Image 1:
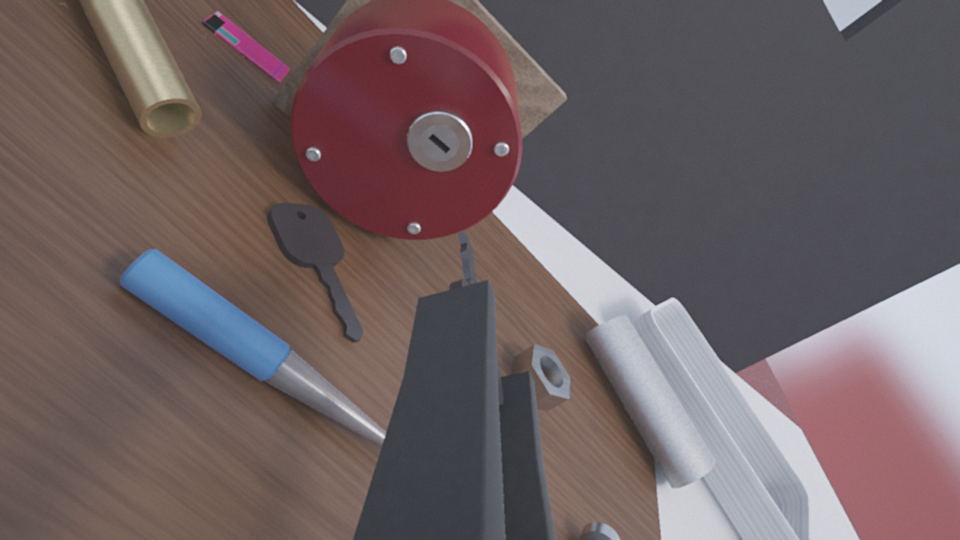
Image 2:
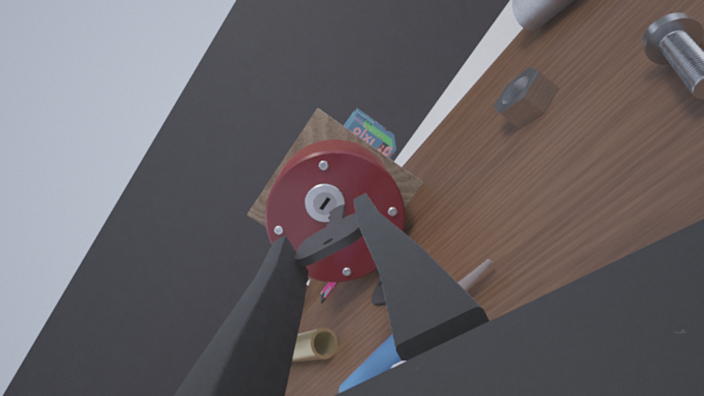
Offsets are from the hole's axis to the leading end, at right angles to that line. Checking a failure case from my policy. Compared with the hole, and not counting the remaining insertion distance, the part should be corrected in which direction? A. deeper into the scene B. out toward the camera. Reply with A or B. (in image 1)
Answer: B

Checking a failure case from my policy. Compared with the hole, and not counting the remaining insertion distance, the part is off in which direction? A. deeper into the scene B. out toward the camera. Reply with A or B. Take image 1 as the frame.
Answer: A

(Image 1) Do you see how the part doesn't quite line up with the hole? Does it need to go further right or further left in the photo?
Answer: It needs to go further left.

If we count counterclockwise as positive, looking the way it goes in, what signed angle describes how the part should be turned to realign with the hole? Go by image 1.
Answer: 27°

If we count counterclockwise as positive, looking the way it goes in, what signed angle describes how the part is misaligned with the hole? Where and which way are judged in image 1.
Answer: -27°

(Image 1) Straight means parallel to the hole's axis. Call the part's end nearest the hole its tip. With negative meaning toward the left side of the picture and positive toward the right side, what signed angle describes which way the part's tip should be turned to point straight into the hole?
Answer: +5°

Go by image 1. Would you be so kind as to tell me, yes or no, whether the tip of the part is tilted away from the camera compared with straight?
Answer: Yes

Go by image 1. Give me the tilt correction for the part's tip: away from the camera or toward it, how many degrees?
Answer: Toward the camera, 3°

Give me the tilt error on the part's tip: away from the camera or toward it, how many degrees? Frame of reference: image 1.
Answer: Away from the camera, 3°
